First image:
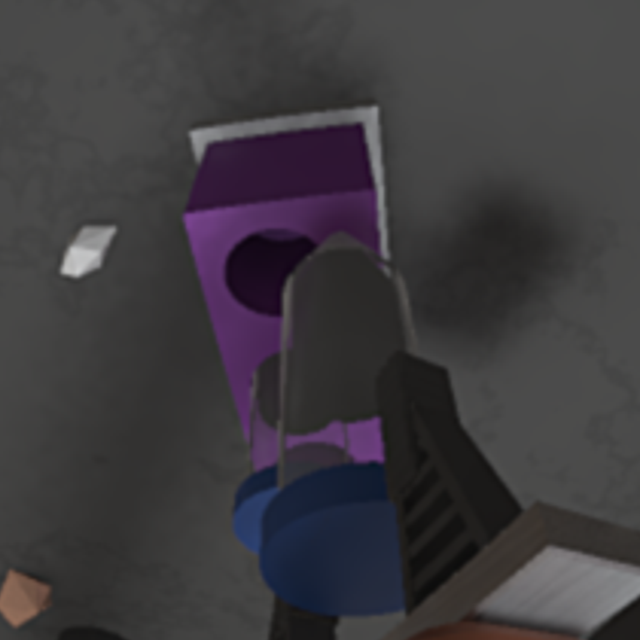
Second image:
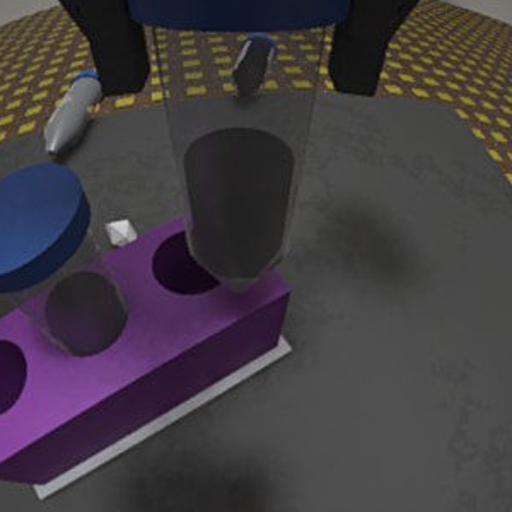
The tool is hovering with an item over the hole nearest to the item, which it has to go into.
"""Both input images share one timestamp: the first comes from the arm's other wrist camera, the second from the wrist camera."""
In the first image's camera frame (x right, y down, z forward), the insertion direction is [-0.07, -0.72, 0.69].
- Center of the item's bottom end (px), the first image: (340, 243)
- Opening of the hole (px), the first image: (276, 274)
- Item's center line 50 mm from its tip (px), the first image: (350, 366)
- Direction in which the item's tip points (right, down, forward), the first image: [-0.07, -0.72, 0.69]
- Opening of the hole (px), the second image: (191, 260)
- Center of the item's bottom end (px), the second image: (238, 284)
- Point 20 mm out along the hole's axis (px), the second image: (185, 223)
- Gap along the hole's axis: 1.3 mm
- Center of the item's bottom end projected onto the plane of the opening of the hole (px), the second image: (238, 286)
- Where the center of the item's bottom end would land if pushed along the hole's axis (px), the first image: (340, 241)
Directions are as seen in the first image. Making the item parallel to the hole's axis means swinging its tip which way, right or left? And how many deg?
0.0°
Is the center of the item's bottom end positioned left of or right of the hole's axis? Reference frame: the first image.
Right
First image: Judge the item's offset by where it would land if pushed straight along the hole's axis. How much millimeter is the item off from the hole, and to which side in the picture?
17.3 mm to the right
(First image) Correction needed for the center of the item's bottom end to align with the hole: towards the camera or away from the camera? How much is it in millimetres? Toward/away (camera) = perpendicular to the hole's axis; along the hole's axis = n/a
Away, 10.4 mm
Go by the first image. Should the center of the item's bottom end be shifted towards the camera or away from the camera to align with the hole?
Away
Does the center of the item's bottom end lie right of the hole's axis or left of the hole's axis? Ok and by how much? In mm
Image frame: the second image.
Right, 15.5 mm
